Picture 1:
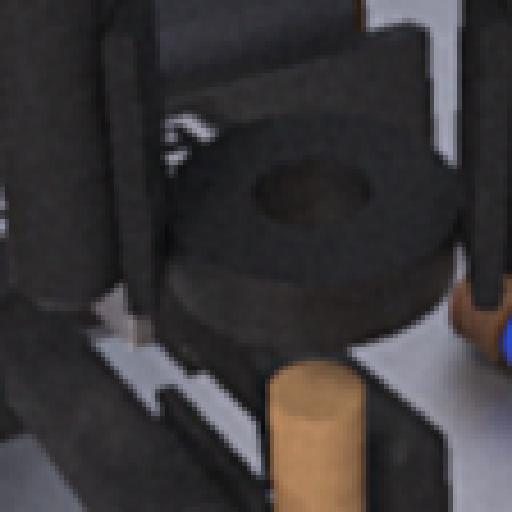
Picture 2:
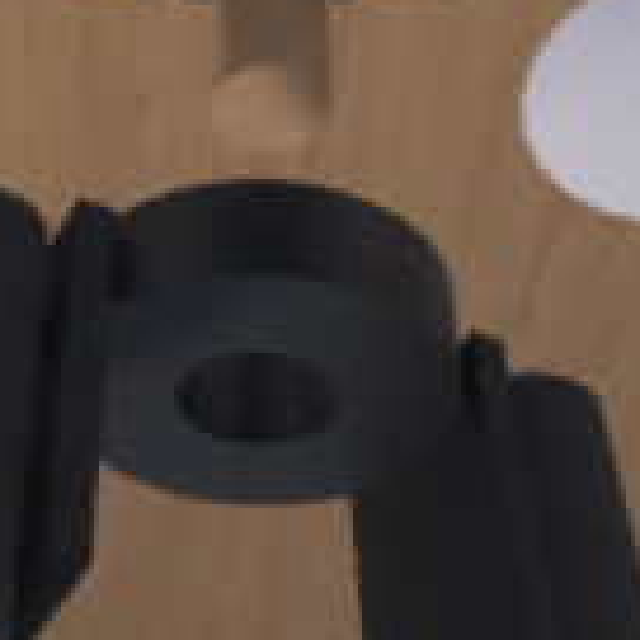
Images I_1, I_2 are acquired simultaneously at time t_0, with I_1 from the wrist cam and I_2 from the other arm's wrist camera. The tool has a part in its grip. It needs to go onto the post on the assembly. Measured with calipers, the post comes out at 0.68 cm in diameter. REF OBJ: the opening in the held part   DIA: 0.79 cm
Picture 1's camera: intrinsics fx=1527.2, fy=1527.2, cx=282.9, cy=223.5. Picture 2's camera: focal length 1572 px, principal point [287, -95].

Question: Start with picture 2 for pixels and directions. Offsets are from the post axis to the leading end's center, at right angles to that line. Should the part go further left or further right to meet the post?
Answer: right
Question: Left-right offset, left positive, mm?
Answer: 1 mm
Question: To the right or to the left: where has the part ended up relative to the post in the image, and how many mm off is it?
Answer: To the left, 1 mm
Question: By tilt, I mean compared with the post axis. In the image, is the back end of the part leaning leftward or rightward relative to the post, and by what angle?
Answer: Leftward, 2°
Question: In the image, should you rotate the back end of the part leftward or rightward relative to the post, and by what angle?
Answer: Rightward, 2°
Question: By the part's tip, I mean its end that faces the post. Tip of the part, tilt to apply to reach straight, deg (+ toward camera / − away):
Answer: -4°
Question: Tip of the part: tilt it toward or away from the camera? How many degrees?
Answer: Away, 4°
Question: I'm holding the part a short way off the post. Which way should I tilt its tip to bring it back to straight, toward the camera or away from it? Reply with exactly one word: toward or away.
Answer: away
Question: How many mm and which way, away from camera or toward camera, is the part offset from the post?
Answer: 1 mm away from the camera.
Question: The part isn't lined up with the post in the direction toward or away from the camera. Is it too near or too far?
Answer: Too far
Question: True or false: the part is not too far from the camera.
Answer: False
